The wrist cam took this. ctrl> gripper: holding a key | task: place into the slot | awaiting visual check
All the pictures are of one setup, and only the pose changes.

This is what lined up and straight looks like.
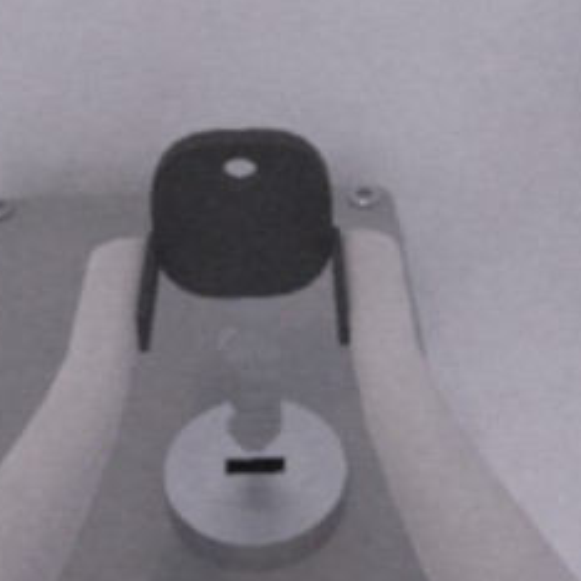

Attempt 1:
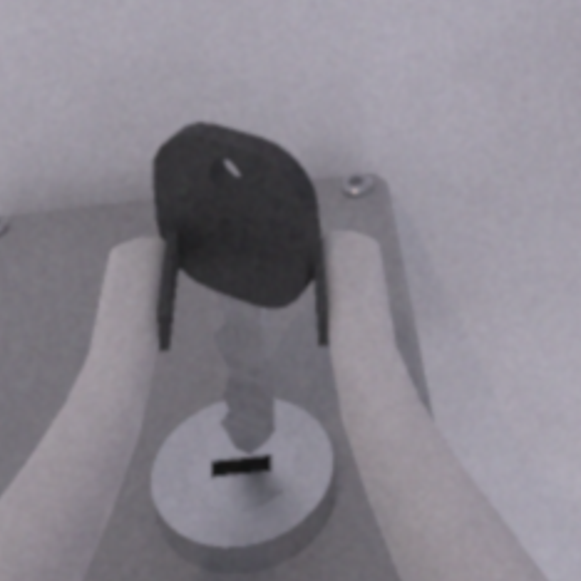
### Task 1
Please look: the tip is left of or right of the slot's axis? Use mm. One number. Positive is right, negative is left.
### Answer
1

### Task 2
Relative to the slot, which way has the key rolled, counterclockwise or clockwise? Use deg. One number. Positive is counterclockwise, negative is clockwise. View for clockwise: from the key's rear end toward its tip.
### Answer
-31

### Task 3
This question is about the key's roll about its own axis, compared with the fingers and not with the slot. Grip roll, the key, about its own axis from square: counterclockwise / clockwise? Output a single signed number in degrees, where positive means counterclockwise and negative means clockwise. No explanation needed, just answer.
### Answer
-31

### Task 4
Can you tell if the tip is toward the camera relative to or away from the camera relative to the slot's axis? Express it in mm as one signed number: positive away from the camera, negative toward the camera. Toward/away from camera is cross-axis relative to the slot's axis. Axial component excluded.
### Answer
1
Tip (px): (247, 445)
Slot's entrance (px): (241, 466)

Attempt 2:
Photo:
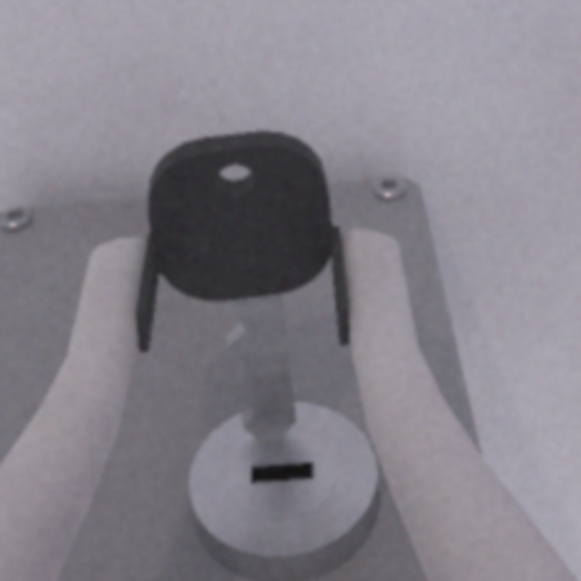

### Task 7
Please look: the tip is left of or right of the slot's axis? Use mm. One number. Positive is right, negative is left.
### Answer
-1

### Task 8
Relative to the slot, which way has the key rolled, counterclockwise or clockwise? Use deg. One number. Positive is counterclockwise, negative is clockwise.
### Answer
3

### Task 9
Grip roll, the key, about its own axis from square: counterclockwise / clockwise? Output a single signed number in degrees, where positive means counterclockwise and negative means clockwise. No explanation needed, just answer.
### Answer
3

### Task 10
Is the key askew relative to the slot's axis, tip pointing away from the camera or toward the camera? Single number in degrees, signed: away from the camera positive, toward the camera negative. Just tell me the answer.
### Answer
3

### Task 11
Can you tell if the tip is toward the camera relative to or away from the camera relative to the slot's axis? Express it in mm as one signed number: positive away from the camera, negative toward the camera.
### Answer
6
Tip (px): (269, 435)
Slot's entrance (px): (282, 472)

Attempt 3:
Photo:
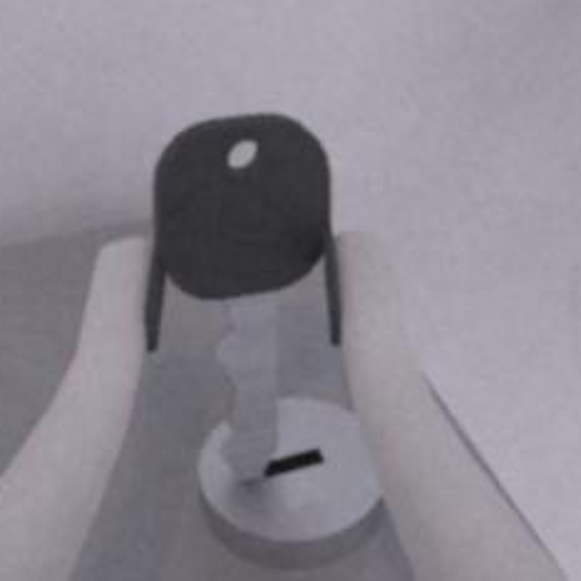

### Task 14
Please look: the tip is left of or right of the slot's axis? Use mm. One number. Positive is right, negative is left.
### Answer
-5

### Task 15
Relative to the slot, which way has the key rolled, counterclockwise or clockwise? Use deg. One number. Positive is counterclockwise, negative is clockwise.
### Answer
-1

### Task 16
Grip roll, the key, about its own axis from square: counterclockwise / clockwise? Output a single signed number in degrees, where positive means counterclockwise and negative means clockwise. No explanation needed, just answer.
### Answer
18

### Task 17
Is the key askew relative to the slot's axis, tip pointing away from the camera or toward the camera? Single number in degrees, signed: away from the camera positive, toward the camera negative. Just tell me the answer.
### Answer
-8

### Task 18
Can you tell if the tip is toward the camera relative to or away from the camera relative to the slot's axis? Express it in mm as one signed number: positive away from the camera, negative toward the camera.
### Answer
-2
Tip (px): (247, 473)
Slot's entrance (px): (292, 463)

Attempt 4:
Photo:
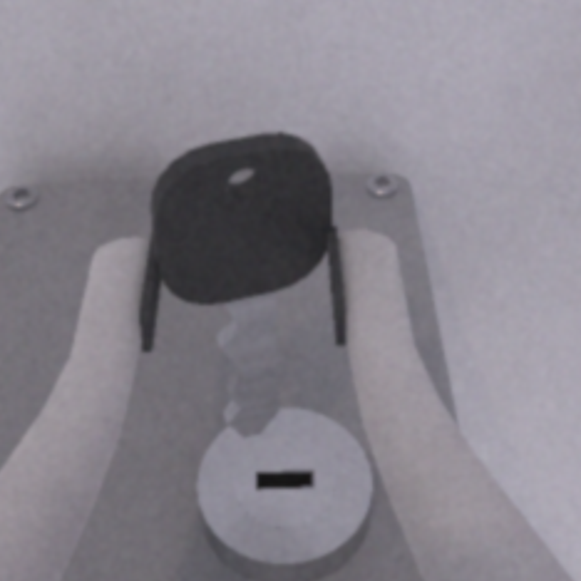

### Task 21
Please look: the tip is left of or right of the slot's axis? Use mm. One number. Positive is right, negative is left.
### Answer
-4

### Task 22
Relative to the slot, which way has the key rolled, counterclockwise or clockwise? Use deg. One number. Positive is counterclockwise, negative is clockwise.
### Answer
15

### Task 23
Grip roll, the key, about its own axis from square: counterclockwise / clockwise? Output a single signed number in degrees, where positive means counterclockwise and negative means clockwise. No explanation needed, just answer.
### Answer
15

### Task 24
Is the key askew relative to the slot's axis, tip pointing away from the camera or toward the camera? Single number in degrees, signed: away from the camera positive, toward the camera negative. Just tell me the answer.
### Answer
0

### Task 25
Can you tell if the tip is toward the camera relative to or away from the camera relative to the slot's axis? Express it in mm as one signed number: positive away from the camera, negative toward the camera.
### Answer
0
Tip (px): (250, 429)
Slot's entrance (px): (284, 480)

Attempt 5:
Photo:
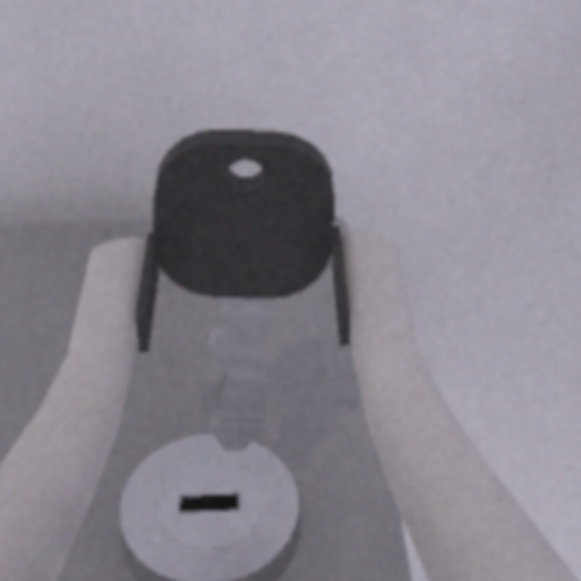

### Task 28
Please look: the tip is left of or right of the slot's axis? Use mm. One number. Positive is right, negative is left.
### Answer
3

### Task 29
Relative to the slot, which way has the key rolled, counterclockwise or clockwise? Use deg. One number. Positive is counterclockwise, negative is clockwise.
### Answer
-2

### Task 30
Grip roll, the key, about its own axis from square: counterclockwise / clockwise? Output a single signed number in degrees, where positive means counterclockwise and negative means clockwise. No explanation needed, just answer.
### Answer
0

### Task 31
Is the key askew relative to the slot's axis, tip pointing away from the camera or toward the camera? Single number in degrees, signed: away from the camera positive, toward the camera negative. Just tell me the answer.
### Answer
1

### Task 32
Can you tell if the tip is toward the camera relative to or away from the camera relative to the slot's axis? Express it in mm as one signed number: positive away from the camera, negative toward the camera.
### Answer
0
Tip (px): (234, 444)
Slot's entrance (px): (209, 503)

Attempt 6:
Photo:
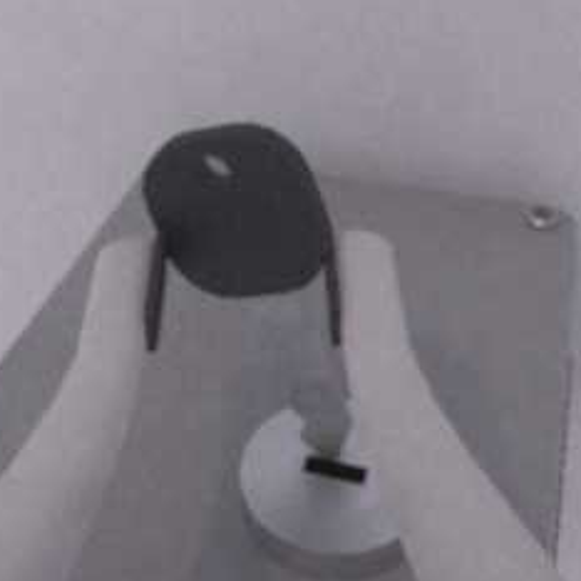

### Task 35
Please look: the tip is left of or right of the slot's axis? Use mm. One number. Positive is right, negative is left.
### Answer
0

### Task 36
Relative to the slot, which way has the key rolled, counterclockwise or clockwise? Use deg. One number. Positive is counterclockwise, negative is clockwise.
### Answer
-1

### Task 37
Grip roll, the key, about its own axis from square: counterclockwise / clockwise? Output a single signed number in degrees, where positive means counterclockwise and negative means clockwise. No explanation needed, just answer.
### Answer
-21

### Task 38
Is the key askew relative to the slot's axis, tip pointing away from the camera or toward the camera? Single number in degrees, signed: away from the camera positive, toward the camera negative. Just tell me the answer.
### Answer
-6

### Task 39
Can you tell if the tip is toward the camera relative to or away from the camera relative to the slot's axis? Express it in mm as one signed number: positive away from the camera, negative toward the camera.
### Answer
2
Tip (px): (332, 450)
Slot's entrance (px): (335, 470)
